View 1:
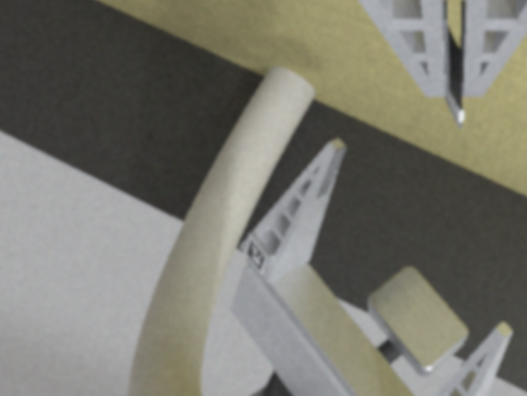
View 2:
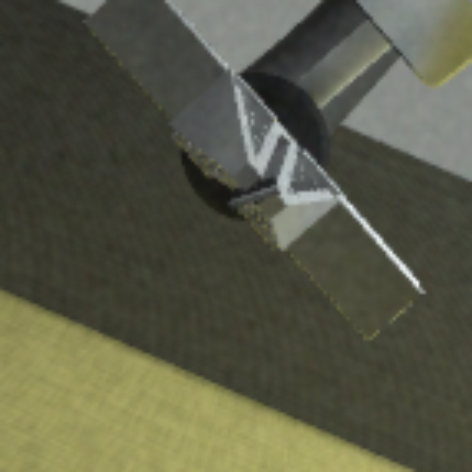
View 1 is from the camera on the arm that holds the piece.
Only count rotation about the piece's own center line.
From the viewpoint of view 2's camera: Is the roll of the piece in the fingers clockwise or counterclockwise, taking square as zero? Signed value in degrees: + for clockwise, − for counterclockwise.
23
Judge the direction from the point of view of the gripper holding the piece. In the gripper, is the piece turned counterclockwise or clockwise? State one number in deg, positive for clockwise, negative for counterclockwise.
-23
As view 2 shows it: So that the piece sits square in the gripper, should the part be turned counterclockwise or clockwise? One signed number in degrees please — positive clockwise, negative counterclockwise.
-23
